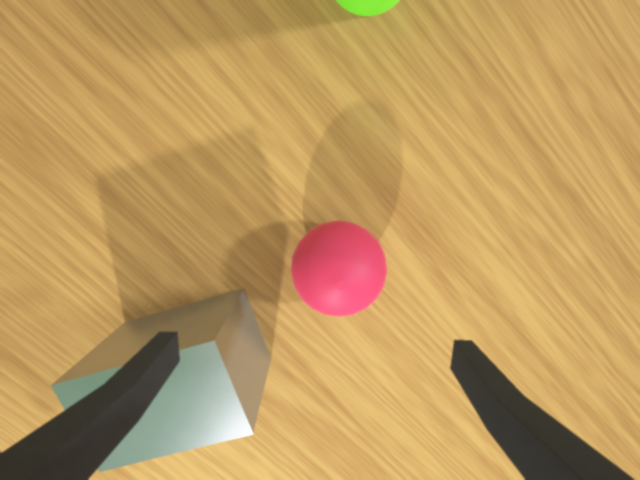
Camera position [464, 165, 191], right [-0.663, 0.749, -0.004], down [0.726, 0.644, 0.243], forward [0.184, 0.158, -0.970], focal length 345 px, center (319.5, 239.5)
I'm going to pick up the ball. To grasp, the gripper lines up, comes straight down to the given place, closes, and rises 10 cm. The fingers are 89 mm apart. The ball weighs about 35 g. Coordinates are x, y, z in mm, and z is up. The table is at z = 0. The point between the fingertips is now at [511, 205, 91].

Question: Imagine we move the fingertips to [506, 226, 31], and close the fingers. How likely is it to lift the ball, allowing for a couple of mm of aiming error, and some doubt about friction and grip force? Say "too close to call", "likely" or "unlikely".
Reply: too close to call

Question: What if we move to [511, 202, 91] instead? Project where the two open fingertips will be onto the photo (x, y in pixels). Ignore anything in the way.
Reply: [172, 342] and [446, 349]

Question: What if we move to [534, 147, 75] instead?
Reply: [25, 269] and [276, 276]

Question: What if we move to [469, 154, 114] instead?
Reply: [58, 132] and [470, 144]

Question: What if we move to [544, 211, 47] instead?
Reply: [187, 350] and [376, 355]
